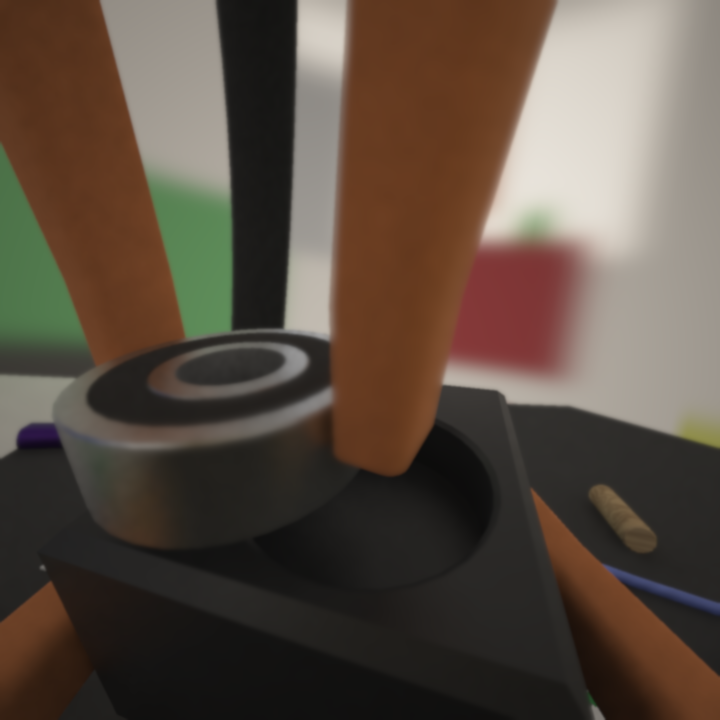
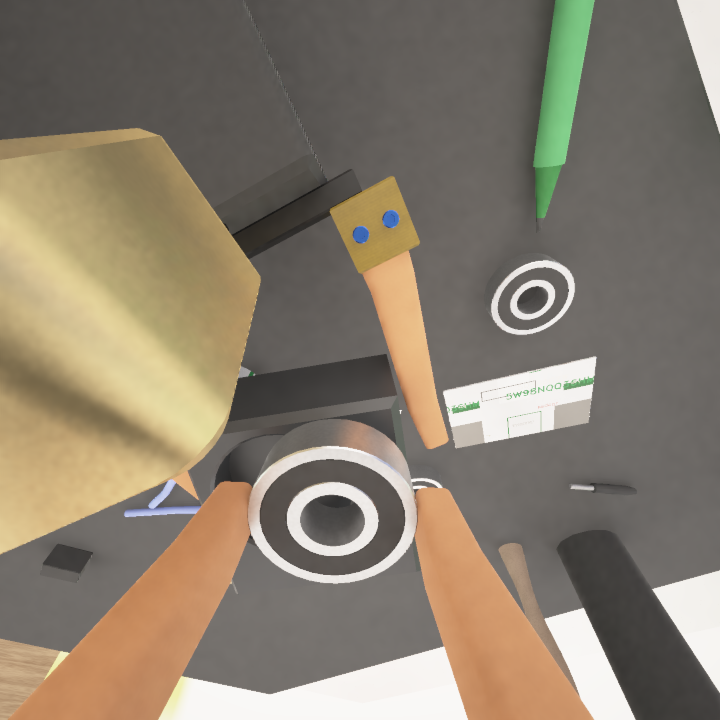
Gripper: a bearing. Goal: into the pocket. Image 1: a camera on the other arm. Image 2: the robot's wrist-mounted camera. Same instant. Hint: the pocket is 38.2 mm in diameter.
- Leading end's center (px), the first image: (244, 436)
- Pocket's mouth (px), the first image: (365, 464)
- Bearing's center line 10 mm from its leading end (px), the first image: (235, 374)
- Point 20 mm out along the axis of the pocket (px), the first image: (364, 344)
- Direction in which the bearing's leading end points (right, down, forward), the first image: [0.01, 0.94, 0.35]
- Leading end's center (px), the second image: (336, 485)
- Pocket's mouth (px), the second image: (282, 496)
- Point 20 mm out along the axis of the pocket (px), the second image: (261, 561)
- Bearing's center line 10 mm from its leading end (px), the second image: (333, 515)
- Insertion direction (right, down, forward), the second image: [0.00, -0.31, 0.95]
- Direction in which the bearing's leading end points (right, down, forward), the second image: [0.00, -0.31, 0.95]
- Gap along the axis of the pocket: 6.2 mm
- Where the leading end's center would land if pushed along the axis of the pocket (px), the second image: (337, 469)
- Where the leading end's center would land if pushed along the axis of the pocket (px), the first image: (250, 471)
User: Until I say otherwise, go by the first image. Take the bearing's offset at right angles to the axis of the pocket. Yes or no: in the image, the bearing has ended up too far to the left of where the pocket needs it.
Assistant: Yes
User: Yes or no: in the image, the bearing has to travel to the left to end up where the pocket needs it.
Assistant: No
